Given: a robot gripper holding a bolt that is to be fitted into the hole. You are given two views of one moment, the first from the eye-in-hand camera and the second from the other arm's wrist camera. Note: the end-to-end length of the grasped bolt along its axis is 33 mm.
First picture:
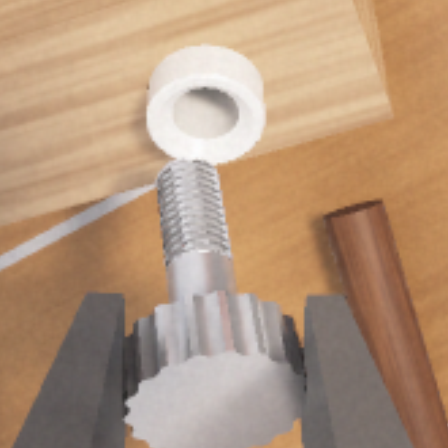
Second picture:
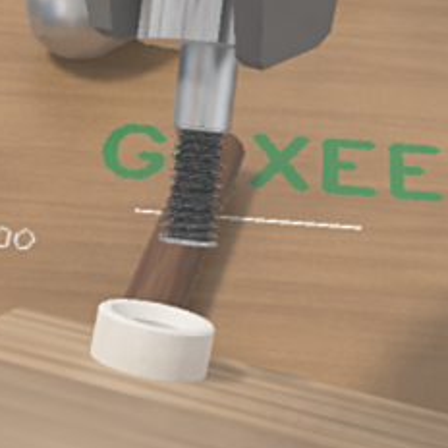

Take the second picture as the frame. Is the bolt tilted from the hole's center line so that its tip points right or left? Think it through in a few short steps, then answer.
Tip at [187, 243]
30 mm back along its center line: [215, 12]
If it were straight, that would be at [234, 13]
The difference has a component of 19.5 px left
At about 7.85 px/mm, that's 19.5 / 7.85 = 2.5 mm
Its tail end leans asin(2.5 / 30) = 5° that way, so its tip points right
So: right
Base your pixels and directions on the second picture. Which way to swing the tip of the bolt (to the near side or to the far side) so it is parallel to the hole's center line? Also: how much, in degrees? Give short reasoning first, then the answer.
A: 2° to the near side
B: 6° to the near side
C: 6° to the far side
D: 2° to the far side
If it were straight, the bolt would be seen about 81° from end-on
It's seen about 87° from end-on
Its tail end leans 87 - 81 = 6° to the far side, so its tip points to the near side
So: C
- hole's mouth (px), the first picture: [205, 122]
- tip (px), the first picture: [187, 178]
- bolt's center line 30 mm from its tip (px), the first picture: [215, 384]
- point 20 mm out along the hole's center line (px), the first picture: [203, 233]
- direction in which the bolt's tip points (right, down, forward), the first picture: [-0.11, -0.68, 0.73]
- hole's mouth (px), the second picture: [157, 315]
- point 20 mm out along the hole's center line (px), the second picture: [187, 167]
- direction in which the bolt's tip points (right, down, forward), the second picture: [-0.12, 0.99, 0.05]
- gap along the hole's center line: 10.3 mm
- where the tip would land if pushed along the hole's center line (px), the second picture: [171, 319]
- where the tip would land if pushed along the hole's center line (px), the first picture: [189, 124]
